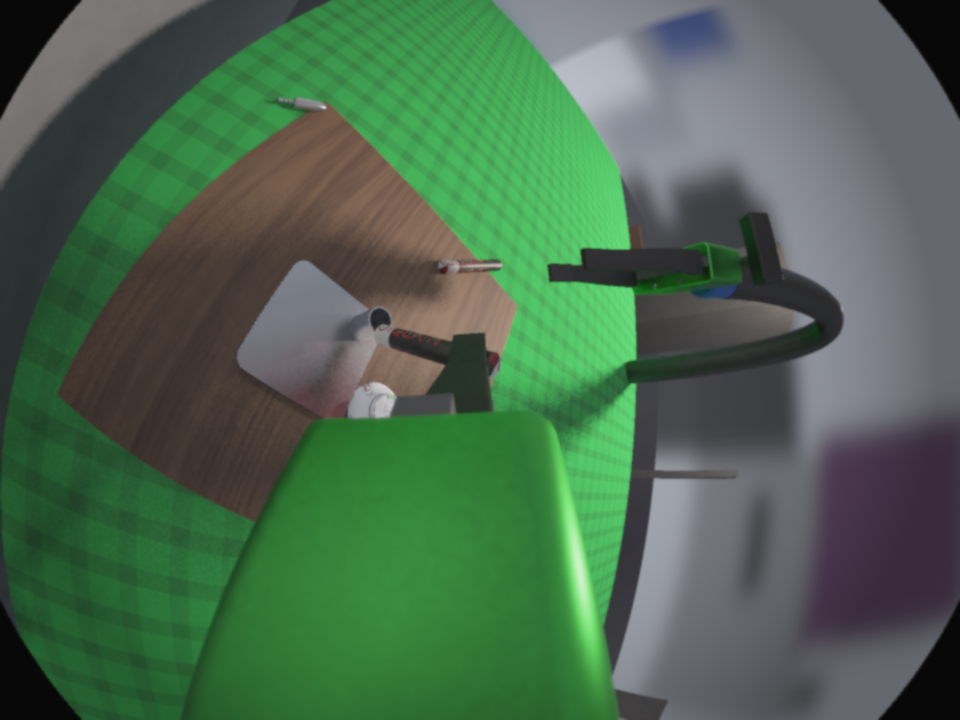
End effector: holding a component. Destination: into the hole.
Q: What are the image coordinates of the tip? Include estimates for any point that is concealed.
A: (380, 334)
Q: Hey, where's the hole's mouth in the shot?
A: (380, 320)
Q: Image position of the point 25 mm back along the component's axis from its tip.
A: (407, 342)
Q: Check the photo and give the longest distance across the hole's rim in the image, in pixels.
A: 25
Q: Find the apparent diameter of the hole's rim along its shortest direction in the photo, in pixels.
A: 20
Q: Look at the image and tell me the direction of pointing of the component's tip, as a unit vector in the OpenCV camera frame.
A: [-0.82, -0.22, 0.53]
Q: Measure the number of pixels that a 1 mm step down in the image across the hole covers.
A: 1.5
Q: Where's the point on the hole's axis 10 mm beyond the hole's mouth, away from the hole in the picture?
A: (388, 317)
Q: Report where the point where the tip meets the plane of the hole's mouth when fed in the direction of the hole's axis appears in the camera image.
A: (378, 335)
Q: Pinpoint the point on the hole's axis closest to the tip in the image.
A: (383, 319)
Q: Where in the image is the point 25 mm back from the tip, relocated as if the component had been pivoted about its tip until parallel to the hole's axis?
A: (403, 327)
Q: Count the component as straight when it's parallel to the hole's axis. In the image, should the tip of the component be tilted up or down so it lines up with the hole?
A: down
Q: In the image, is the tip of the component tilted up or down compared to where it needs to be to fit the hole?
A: up
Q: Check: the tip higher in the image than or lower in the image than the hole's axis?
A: Lower
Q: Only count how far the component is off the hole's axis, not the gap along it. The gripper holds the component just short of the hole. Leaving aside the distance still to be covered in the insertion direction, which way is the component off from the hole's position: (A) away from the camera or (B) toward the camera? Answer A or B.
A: B
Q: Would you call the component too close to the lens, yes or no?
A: Yes
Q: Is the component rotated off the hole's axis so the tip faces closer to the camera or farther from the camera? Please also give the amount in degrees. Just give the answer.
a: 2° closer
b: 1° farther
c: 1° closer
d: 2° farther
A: a
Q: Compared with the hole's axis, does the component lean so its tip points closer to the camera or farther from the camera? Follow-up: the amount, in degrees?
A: 2° closer
